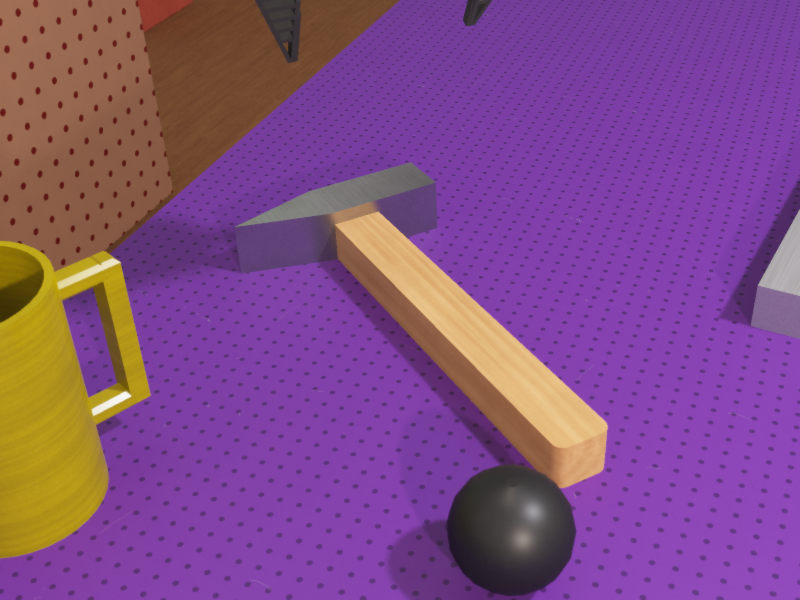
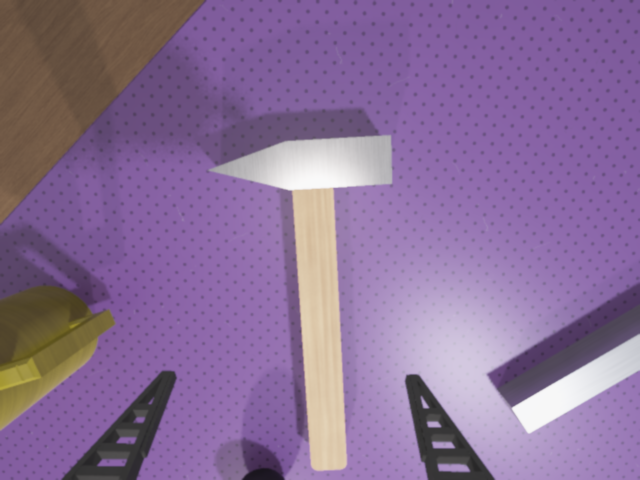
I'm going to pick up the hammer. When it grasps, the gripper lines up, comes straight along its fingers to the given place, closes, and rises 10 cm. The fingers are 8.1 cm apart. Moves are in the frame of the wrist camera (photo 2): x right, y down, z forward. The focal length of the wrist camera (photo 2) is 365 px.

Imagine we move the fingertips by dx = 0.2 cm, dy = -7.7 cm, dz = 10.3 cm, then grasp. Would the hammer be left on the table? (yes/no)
yes

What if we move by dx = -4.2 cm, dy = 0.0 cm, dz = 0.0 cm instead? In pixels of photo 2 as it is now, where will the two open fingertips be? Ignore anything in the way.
(56, 374) and (285, 377)

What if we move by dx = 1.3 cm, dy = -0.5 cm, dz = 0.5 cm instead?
(215, 355) and (436, 358)
